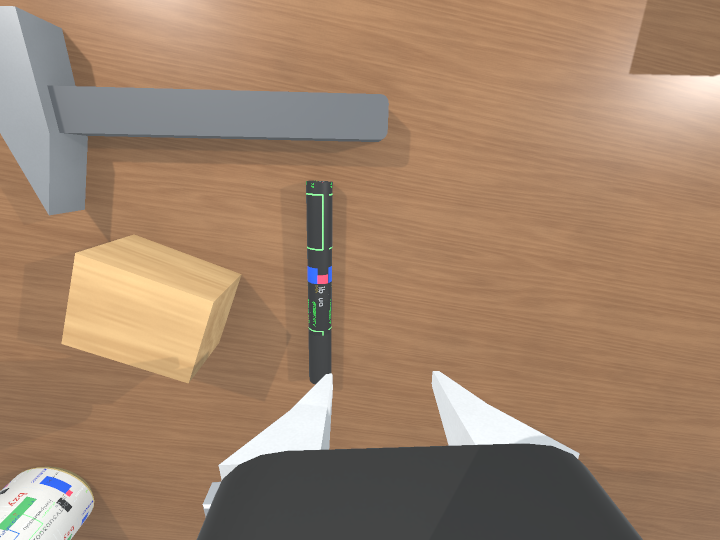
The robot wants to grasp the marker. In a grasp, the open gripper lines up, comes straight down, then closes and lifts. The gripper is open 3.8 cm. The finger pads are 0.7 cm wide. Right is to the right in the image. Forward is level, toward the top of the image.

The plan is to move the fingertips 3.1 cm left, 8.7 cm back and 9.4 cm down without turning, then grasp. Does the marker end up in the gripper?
No.

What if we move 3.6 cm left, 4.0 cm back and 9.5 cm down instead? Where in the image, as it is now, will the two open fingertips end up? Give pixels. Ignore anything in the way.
(290, 340) and (344, 339)

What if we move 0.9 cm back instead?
(333, 399) and (430, 396)

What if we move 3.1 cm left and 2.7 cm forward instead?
(242, 316) and (350, 314)

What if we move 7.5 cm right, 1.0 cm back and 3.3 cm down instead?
(487, 351) and (562, 349)
